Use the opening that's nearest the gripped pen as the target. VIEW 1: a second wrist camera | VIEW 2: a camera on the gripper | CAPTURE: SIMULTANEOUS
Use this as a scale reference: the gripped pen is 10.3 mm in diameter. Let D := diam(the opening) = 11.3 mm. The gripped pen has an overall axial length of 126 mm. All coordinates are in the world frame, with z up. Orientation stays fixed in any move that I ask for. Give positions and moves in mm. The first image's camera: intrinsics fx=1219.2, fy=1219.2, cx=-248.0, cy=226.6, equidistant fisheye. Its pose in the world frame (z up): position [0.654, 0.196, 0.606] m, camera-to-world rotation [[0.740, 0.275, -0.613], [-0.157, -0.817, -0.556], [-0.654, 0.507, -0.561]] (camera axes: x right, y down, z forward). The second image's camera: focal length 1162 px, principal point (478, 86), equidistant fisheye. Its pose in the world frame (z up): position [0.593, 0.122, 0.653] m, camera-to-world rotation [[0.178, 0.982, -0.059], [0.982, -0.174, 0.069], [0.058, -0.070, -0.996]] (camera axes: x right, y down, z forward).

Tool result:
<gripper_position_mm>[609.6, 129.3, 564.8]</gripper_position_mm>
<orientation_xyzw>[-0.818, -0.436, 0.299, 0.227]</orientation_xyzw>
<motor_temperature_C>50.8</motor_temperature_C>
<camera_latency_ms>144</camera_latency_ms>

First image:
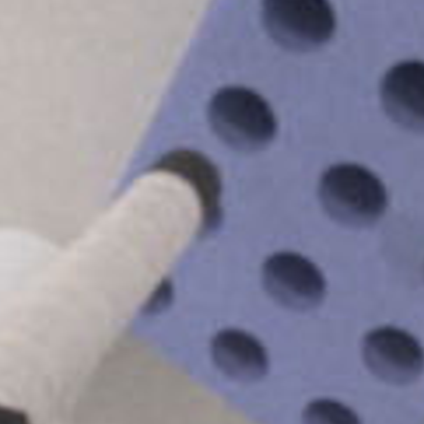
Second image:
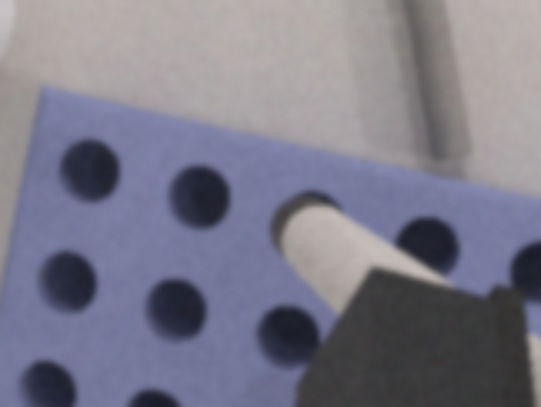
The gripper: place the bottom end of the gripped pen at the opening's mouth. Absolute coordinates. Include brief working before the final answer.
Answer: Now at [609.6, 129.3, 564.8]
Move by [0.2, -0.1, -19.4]
x: 609.6 + 0.2 = 609.8
y: 129.3 - 0.1 = 129.2
z: 564.8 - 19.4 = 545.4
Final answer: [609.8, 129.2, 545.4]
